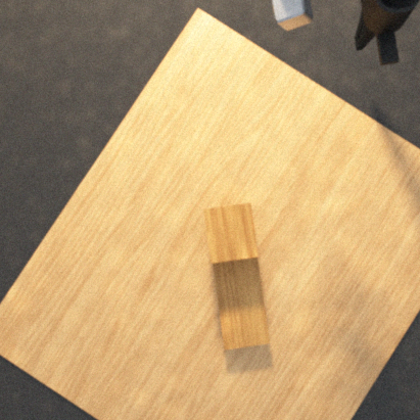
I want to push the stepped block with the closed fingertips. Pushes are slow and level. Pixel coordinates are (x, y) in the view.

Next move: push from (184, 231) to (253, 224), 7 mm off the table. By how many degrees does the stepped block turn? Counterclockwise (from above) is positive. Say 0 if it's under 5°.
-33
